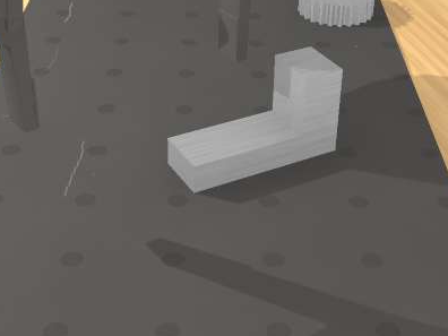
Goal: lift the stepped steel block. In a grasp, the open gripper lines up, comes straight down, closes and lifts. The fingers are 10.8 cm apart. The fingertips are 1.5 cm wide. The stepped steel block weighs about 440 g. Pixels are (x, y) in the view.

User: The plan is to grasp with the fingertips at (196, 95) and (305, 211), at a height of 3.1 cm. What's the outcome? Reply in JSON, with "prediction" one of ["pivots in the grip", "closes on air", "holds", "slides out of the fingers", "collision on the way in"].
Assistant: {"prediction": "closes on air"}
